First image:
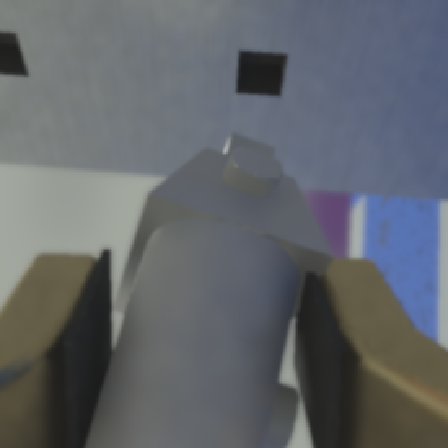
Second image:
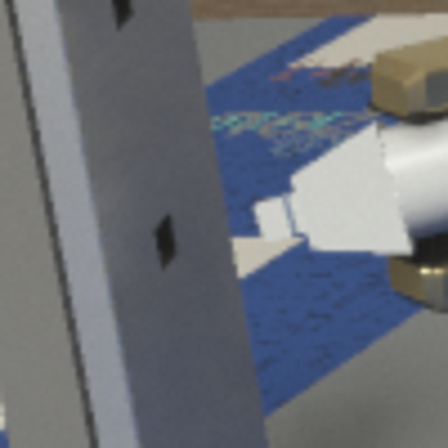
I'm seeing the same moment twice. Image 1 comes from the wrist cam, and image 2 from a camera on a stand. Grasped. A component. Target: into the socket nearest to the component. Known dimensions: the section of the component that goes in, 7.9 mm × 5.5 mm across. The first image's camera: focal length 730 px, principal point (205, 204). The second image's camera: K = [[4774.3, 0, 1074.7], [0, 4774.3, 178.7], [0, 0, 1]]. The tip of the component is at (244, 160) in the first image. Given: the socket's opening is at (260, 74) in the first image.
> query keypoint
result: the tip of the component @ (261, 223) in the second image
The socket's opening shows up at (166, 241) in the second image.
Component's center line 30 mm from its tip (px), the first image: (191, 369)
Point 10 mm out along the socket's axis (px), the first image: (256, 135)
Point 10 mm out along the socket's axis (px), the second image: (234, 235)
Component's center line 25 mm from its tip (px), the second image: (433, 175)
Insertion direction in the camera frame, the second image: [-0.99, 0.10, 0.11]
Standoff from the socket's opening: 14 mm
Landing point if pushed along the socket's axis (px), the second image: (164, 232)
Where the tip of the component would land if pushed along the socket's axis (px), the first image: (250, 73)

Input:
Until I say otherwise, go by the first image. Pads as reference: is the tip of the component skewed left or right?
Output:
Right

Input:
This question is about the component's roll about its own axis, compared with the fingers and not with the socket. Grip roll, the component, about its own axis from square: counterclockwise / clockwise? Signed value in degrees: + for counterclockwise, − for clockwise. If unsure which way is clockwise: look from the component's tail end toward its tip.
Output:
-14.6

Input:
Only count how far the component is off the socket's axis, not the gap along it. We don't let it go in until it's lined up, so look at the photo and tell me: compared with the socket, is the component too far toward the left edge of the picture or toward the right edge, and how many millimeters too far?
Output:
Toward the left edge, 1 mm

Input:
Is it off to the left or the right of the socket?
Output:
left

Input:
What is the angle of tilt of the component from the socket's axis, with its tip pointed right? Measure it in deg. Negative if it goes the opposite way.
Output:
+6.6

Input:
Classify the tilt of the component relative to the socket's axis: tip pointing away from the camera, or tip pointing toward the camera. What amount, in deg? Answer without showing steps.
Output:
Away, 13.2 degrees

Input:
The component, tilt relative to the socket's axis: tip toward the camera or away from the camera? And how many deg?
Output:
Away, 13.2 degrees

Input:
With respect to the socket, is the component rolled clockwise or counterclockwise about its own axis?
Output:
Clockwise

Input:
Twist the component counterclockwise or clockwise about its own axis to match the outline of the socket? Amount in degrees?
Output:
Counterclockwise, 12.5 degrees

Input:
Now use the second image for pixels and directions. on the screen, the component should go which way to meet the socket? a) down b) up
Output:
a

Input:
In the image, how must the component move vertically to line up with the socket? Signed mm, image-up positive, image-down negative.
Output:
-1 mm
